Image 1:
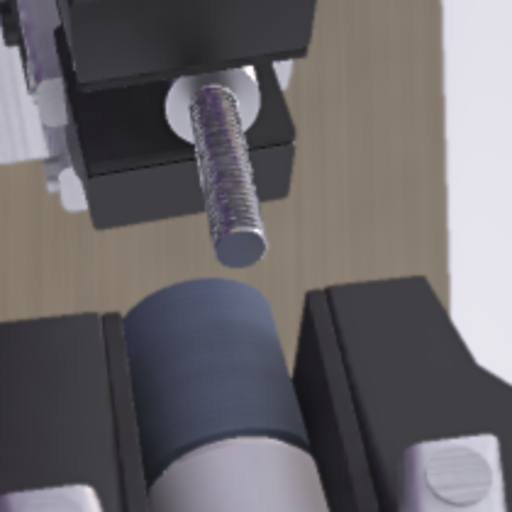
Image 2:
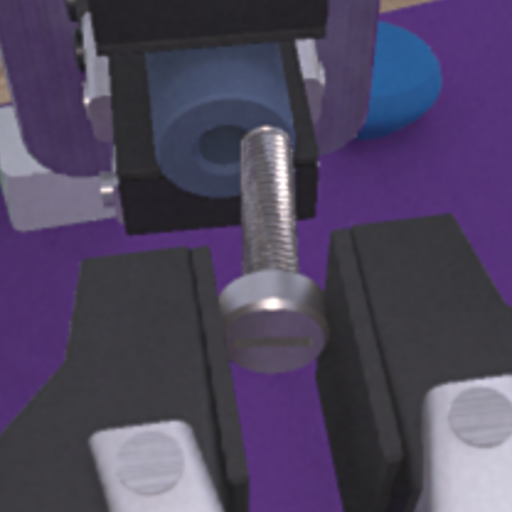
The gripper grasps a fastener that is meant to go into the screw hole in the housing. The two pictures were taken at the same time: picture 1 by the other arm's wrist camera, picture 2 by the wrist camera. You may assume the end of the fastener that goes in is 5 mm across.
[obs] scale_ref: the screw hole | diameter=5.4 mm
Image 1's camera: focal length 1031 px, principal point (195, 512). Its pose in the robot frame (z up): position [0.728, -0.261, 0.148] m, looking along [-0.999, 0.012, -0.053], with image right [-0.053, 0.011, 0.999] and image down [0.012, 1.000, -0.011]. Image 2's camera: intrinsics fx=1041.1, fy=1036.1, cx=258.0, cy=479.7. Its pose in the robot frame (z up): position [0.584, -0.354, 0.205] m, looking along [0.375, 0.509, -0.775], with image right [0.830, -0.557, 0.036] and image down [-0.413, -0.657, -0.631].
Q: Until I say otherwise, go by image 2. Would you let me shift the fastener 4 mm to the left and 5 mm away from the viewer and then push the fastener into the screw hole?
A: Not yet. Swing the fastener's rear end 5 deg to the right and 5 deg away from the viewer, pivoting on its tip. Then make that move, and slide it straight in.

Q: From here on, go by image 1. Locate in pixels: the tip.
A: (240, 250)

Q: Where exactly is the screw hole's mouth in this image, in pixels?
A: (192, 327)

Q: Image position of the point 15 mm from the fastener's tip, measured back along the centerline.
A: (219, 140)

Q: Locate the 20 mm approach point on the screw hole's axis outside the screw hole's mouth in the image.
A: (153, 164)

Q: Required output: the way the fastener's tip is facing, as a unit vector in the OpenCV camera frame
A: [0.11, 0.84, -0.53]

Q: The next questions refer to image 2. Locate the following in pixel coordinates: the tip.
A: (266, 146)

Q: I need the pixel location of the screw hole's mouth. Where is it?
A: (226, 150)

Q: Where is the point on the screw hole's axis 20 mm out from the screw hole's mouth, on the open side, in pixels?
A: (248, 309)

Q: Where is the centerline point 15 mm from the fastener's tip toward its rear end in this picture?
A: (270, 262)

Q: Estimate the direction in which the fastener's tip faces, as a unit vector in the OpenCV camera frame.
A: [-0.02, -0.85, 0.52]

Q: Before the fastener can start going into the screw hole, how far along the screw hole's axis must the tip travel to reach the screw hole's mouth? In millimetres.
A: 5 mm

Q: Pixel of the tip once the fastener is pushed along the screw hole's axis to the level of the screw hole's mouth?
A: (260, 107)

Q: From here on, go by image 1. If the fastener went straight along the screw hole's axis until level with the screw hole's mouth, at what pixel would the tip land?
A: (252, 294)

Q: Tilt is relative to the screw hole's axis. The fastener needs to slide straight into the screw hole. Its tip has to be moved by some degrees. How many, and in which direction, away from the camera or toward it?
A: 6 degrees, away from the camera.

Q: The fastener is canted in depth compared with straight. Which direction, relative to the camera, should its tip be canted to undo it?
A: Away from the camera
